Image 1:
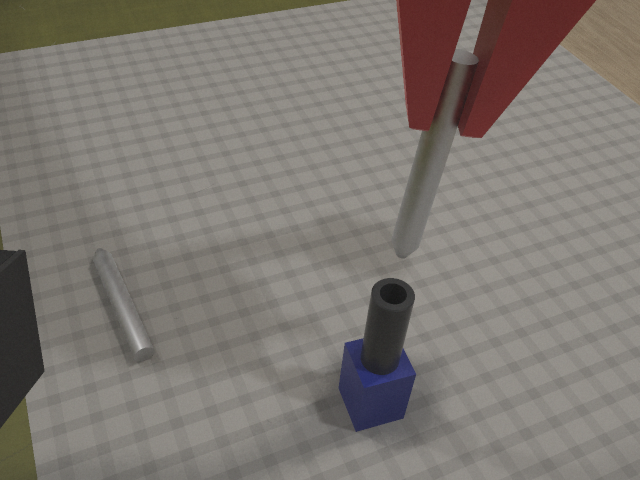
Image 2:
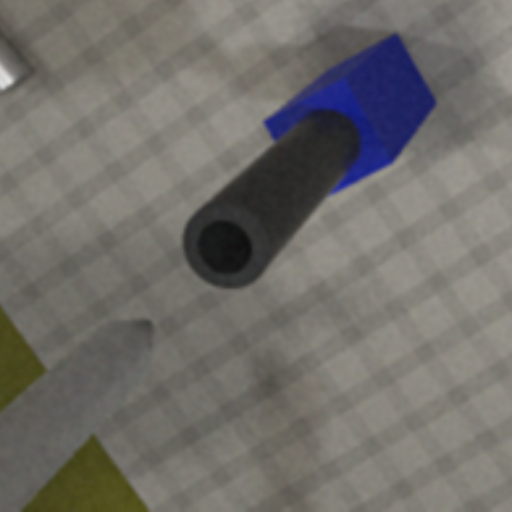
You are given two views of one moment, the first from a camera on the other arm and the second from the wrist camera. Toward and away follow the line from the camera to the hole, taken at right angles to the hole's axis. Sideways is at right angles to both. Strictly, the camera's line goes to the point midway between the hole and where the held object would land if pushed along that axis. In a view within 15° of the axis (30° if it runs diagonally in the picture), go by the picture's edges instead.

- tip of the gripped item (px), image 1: [401, 254]
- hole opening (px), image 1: [393, 293]
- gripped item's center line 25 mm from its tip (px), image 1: [420, 191]
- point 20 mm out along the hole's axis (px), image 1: [401, 253]
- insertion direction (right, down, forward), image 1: [-0.05, 0.70, 0.71]
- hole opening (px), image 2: [224, 247]
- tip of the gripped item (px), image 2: [142, 331]
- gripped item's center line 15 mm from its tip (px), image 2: [62, 408]
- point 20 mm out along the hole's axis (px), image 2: [139, 333]
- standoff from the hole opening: 19 mm
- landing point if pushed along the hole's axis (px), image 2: [224, 247]
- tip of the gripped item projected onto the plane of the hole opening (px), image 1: [393, 293]
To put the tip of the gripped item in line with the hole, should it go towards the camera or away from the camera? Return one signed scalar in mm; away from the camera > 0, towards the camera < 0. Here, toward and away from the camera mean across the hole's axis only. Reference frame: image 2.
0
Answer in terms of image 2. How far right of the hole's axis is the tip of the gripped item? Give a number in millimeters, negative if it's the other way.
0
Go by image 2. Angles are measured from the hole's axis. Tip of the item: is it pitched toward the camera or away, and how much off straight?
Away, 7°
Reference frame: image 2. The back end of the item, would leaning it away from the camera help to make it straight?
Yes
